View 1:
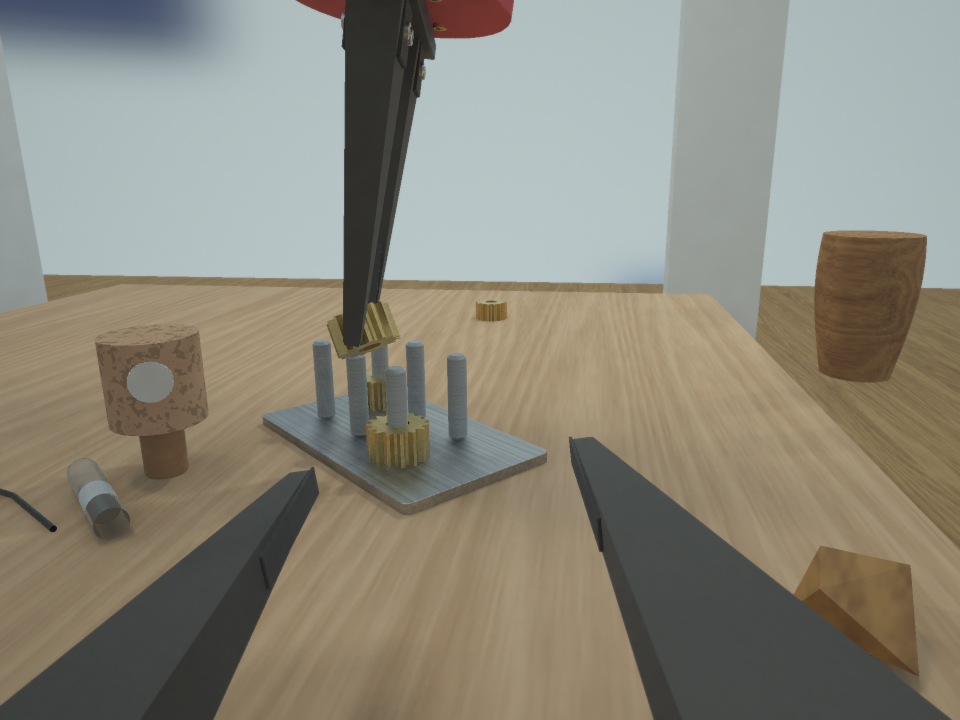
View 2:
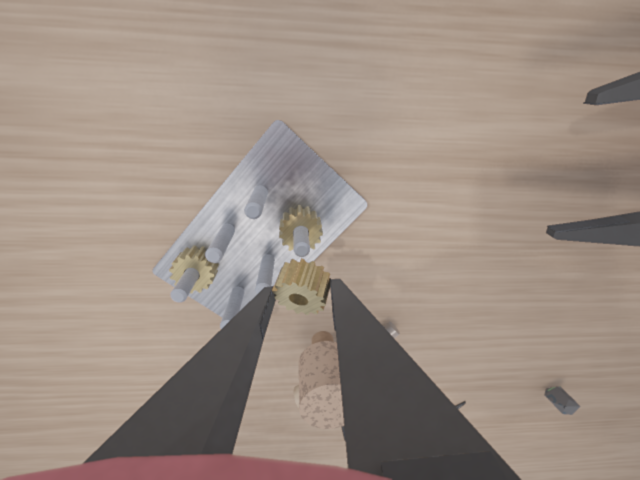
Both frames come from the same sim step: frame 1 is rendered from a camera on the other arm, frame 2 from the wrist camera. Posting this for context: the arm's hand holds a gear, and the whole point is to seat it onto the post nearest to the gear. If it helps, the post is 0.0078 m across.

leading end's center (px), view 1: (369, 347)
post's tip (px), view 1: (395, 367)
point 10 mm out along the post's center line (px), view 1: (394, 341)
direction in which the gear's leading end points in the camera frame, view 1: [0.35, 0.93, -0.09]
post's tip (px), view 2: (301, 250)
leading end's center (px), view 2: (306, 275)
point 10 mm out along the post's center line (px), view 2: (302, 260)
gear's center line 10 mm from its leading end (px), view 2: (300, 293)
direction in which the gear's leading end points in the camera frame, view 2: [0.22, -0.70, 0.68]
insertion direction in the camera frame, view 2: [-0.08, -0.39, 0.92]
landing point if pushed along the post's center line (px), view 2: (305, 267)
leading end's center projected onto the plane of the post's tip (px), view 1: (370, 368)

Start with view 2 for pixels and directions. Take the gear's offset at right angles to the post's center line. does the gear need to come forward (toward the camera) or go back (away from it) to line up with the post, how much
forward, 8.8 mm

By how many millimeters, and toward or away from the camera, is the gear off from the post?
8.8 mm away from the camera.

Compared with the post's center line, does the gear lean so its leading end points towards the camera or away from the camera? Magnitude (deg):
towards, 23 deg

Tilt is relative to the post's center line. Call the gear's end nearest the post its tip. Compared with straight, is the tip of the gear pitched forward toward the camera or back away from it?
The tip is pitched forward toward the camera.

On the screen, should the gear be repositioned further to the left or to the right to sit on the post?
It should be repositioned further to the left.

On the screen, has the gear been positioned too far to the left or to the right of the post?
It has been positioned too far to the right.

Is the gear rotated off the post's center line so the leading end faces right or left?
right

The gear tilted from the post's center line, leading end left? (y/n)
no

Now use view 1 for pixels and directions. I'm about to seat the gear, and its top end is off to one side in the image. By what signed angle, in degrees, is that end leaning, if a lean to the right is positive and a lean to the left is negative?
-17°

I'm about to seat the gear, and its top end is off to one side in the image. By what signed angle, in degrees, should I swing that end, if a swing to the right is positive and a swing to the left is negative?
17°

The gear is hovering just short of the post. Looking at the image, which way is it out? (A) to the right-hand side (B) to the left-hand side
B

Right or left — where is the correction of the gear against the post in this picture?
Right
